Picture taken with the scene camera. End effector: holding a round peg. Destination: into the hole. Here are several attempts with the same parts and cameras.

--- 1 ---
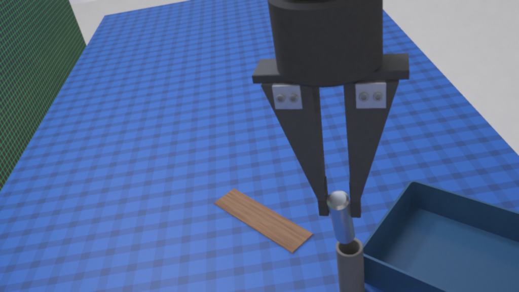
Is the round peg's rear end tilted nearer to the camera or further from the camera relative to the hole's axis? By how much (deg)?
Nearer, 18°
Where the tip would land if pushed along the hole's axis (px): (346, 248)

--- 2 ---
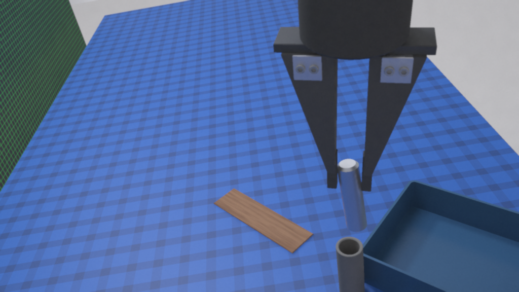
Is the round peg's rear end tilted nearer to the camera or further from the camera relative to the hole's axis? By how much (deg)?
Further, 5°
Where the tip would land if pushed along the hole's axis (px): (358, 251)

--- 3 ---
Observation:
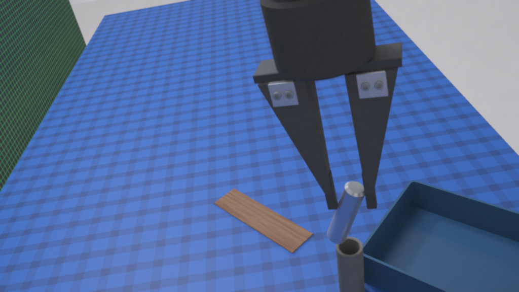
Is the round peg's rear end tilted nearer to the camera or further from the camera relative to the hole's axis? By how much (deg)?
Nearer, 5°
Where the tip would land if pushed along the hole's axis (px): (336, 248)

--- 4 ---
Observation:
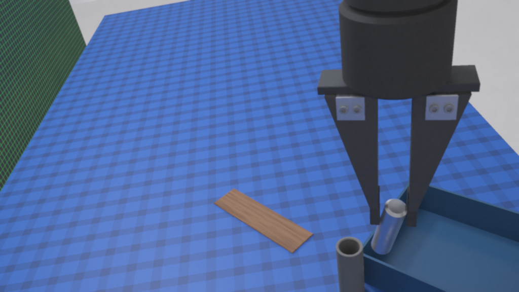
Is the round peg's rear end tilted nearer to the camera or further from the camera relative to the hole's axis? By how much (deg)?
Nearer, 14°
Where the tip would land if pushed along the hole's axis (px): (380, 249)

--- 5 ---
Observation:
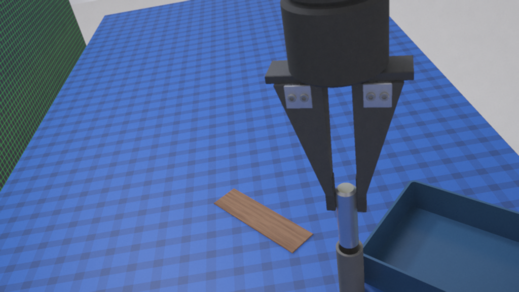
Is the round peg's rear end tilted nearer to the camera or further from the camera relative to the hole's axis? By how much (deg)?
0°
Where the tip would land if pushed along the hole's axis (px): (349, 246)

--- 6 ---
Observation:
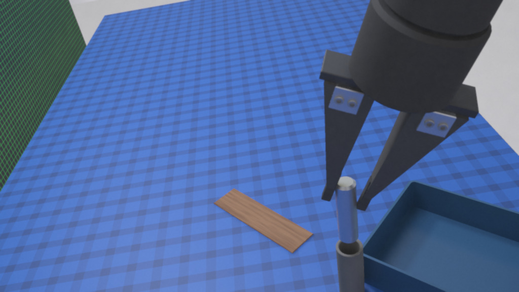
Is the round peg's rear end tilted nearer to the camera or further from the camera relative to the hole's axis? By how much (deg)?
0°
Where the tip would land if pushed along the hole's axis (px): (349, 246)
